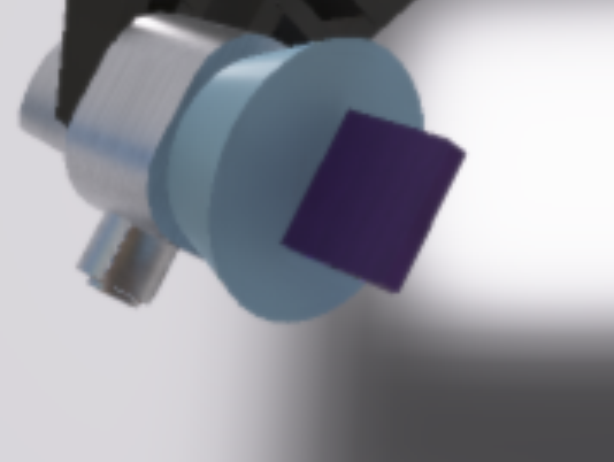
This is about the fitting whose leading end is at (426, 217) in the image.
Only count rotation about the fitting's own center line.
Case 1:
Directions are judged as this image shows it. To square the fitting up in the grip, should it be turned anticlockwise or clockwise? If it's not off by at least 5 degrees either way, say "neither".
Clockwise
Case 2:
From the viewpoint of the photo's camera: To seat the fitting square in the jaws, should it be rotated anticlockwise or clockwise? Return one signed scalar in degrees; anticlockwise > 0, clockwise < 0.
-11
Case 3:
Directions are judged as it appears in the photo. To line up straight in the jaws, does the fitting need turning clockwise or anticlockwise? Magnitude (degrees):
Clockwise, 11 degrees
